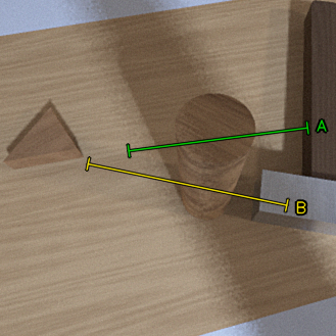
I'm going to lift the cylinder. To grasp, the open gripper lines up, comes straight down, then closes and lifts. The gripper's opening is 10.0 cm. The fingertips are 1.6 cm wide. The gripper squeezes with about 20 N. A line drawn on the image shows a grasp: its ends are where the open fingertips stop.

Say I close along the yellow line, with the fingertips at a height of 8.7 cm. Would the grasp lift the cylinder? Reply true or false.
false
